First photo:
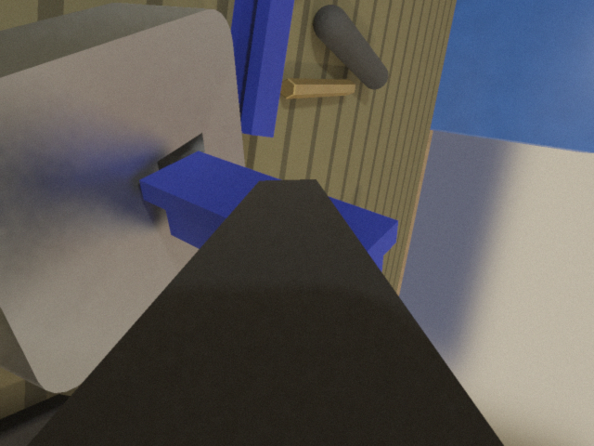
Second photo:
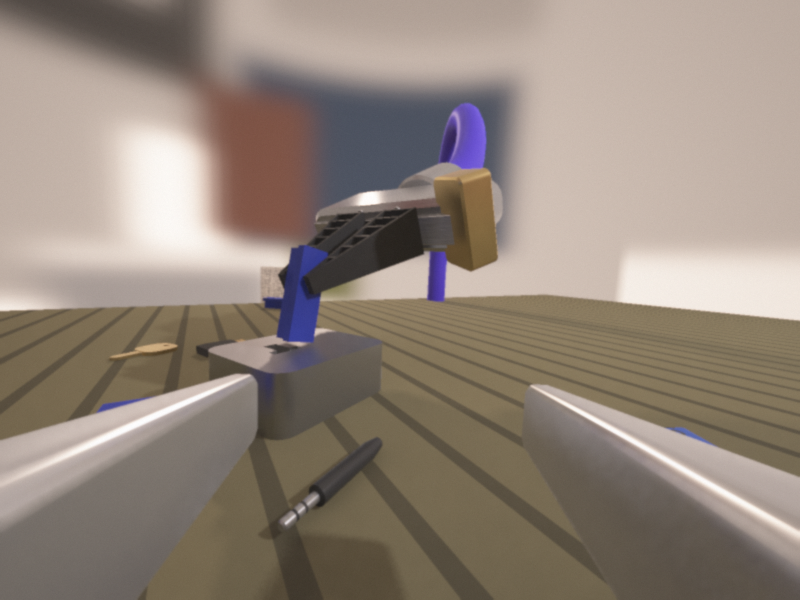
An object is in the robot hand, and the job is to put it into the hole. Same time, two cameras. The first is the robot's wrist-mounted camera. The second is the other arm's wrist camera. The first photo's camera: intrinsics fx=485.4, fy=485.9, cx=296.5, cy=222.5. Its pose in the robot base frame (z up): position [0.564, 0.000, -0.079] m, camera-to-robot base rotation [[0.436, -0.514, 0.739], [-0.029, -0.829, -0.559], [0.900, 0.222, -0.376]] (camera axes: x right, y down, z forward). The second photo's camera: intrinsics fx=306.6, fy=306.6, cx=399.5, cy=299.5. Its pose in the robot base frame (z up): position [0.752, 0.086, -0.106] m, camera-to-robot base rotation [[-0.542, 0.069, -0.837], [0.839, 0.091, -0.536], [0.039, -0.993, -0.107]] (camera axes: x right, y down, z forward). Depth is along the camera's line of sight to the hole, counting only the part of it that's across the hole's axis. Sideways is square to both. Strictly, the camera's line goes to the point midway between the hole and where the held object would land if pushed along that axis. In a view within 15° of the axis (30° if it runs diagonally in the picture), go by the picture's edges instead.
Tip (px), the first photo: (176, 197)
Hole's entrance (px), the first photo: (186, 178)
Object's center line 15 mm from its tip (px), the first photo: (221, 217)
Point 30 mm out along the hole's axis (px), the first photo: (292, 203)
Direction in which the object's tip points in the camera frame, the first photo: [-0.80, -0.32, 0.51]
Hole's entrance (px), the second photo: (279, 347)
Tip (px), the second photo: (291, 339)
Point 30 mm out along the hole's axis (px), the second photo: (279, 293)
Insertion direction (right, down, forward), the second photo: [-0.04, 0.99, 0.11]
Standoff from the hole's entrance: 3.1 mm
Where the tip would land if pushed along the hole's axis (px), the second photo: (291, 345)
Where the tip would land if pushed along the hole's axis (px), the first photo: (166, 195)

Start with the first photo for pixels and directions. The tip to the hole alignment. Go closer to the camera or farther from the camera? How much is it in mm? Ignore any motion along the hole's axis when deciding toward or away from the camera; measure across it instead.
Farther, 6.4 mm

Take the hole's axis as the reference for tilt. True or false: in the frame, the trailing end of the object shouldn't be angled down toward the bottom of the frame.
True

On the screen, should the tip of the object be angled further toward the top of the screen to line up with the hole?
No

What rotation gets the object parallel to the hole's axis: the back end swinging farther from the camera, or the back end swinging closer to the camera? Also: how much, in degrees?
Farther, 9°

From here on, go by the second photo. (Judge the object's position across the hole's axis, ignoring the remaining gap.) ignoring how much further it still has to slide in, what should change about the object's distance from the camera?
make it closer

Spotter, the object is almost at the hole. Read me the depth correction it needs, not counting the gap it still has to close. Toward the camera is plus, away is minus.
+5.2 mm
